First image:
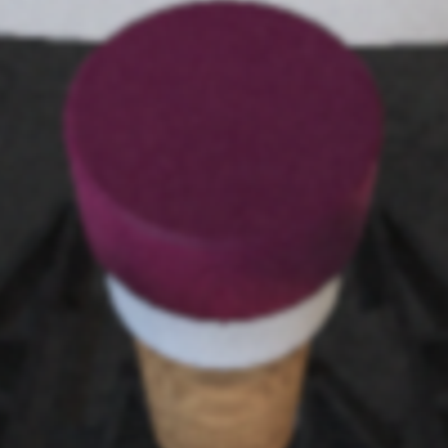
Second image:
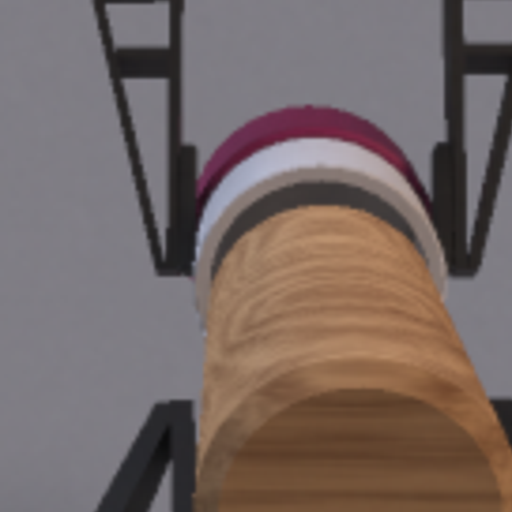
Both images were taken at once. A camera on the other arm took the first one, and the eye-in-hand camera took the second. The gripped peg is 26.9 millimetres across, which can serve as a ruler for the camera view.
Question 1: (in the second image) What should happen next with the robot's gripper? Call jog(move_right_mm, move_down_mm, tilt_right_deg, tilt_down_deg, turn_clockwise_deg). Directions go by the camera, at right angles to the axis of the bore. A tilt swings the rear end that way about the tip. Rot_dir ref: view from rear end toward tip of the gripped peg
jog(0.3, 0.1, 0, 0, 0)
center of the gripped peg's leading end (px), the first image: [222, 303]
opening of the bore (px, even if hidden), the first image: [224, 268]
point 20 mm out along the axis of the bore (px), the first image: [224, 321]
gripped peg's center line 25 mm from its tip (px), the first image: [222, 358]
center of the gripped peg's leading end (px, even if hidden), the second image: [321, 311]
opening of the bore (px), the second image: [318, 286]
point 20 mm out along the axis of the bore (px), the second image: [326, 330]
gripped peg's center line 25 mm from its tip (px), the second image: [332, 375]
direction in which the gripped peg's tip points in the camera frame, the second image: [0.11, -0.24, 0.96]
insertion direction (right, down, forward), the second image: [0.11, -0.24, 0.96]
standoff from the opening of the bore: 12.5 mm
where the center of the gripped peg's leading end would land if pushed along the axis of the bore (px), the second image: [316, 285]
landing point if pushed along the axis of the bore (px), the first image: [222, 269]
